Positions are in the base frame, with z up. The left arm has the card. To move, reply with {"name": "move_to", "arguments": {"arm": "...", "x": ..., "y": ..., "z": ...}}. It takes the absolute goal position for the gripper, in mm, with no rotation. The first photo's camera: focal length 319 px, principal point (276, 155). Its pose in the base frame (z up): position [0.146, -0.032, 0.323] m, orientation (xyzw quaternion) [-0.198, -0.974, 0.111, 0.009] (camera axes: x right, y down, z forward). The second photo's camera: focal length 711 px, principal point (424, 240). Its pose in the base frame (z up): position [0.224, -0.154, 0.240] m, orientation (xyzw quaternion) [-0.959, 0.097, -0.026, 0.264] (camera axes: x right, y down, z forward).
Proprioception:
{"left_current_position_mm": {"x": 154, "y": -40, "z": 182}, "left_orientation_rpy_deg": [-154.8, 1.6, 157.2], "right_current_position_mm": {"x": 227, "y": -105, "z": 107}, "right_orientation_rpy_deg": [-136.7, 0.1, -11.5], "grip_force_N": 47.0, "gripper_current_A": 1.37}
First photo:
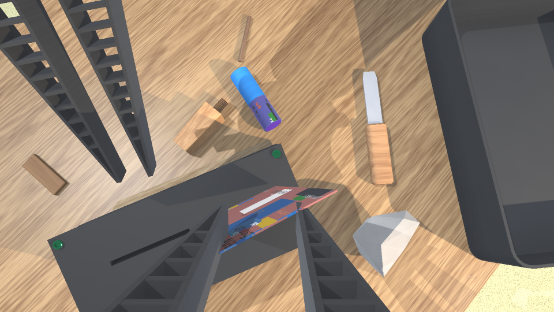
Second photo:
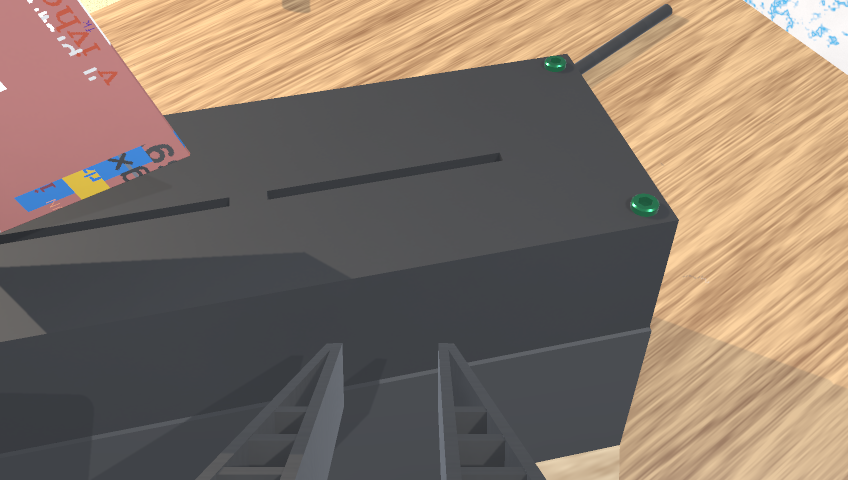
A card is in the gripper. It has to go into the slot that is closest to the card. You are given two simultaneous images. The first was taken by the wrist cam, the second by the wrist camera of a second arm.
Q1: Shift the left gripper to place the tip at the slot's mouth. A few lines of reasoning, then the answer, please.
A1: Now at {"x": 154, "y": -40, "z": 182}
Move by {"x": 2, "y": 2, "z": -12}
x: 154 + 2 = 156
y: -40 + 2 = -38
z: 182 - 12 = 170
Answer: {"name": "move_to", "arguments": {"arm": "left", "x": 156, "y": -38, "z": 170}}
